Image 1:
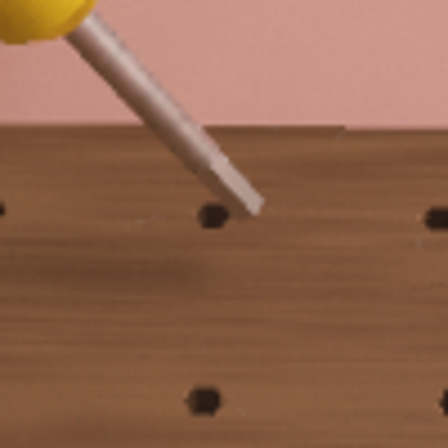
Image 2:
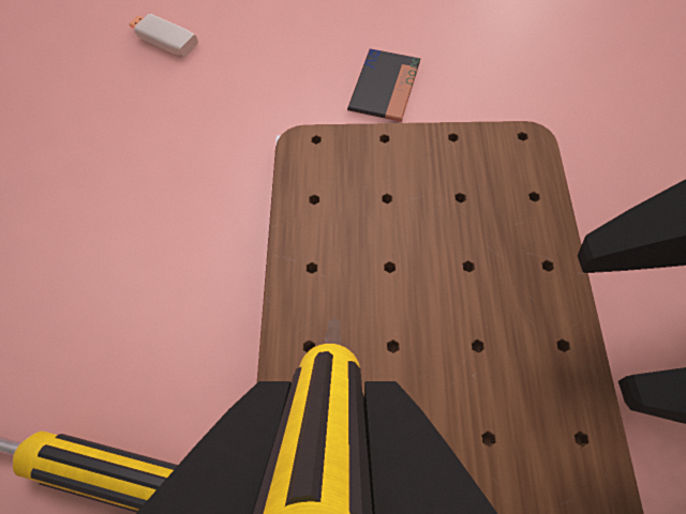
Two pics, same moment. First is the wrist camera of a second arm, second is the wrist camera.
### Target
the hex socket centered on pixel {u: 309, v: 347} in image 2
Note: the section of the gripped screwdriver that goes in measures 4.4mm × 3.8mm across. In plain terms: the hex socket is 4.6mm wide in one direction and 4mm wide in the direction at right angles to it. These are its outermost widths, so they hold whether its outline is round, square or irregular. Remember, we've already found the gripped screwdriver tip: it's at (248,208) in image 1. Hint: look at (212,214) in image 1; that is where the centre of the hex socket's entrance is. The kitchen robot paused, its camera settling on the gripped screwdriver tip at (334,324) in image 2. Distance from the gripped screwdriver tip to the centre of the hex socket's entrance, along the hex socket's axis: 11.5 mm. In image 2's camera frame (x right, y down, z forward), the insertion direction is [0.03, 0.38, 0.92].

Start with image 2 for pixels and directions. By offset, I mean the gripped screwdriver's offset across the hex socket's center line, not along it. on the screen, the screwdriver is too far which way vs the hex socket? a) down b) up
b
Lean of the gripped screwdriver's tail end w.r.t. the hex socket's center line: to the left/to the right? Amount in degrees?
right, 1°
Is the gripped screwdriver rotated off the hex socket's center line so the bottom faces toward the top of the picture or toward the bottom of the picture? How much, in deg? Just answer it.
up, 32°
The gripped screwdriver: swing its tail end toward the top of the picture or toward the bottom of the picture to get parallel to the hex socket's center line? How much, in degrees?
up, 32°
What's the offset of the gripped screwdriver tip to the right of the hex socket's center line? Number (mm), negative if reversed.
9.3
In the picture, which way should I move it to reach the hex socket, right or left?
left
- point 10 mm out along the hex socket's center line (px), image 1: (211,160)
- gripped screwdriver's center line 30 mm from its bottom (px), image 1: (100,46)
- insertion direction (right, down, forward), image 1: [0.04, 0.71, 0.70]
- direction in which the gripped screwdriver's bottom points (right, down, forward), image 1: [0.56, 0.60, 0.58]
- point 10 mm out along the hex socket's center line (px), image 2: (305,340)
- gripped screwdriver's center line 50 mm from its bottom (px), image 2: (327,394)
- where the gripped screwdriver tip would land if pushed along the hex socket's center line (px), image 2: (336,333)
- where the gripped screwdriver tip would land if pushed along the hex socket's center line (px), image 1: (248,270)
